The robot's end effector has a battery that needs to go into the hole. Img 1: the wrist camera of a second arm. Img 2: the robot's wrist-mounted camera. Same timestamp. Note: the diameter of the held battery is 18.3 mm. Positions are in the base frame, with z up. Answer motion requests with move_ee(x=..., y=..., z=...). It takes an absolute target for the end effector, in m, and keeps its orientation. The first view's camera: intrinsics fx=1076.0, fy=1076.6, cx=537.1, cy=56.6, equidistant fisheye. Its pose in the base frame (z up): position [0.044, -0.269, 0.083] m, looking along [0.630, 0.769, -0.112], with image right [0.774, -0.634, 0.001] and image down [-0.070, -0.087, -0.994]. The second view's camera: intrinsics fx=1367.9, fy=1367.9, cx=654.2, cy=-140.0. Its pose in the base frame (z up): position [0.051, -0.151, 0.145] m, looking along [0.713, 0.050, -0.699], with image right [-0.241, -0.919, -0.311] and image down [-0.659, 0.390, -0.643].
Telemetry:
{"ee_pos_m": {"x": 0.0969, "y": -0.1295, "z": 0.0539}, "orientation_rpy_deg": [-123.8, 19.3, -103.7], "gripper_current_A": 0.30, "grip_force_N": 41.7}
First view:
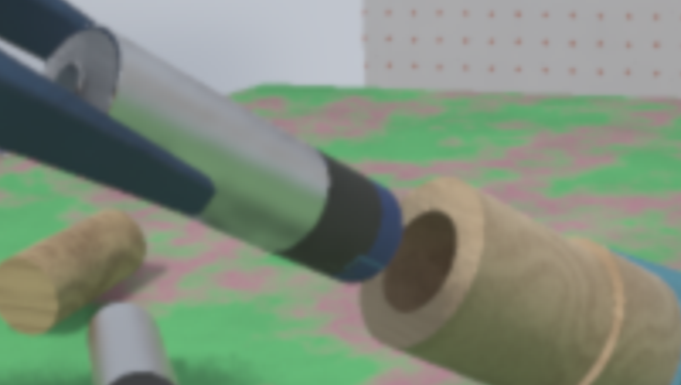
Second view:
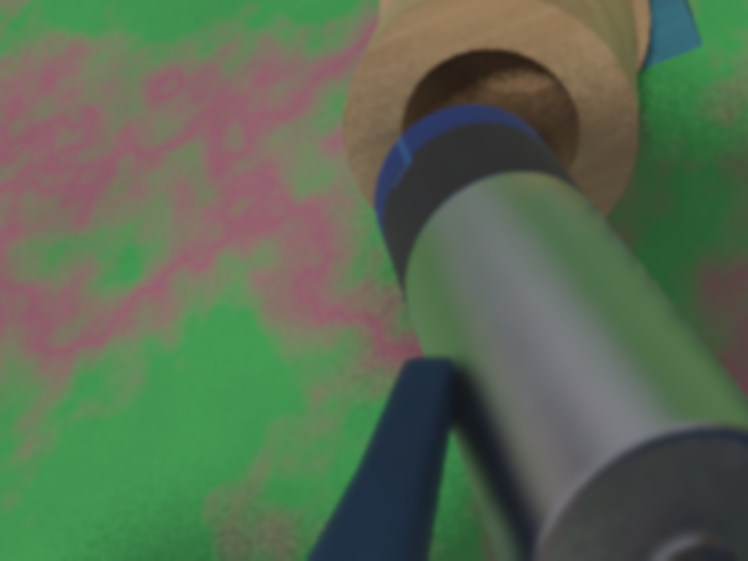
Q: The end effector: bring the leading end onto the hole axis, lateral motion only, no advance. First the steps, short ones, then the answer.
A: Now at {"x": 0.0969, "y": -0.1295, "z": 0.0539}
Move by {"x": 0.0000, "y": -0.0017, "z": 0.0001}
x: 0.0969 + 0.0000 = 0.0969
y: -0.1295 - 0.0017 = -0.1312
z: 0.0539 + 0.0001 = 0.0540
So: move_ee(x=0.0969, y=-0.1312, z=0.0540)
